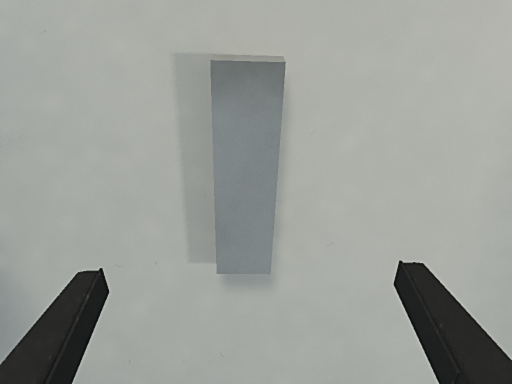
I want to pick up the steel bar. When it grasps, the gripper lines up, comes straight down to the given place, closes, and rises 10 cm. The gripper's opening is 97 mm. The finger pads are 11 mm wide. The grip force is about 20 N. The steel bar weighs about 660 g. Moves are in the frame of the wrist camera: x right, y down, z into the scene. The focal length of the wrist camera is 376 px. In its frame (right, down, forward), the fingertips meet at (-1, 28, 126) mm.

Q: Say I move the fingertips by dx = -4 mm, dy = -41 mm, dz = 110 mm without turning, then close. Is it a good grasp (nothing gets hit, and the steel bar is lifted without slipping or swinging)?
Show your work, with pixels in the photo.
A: Open fingertips: (169, 174) and (323, 170)
Their height above the table: 7 mm
Way in: clear.
The fingers overlap it by 8 mm from their tips.
Width at the pads: 39 mm
Once gripped, the pads press on it head-on.
Weight: about 660 g
Center of mass: (245, 179), 5 mm horizontally from the middle of where it's gripped
The pads can hold that.
Answer: Yes.
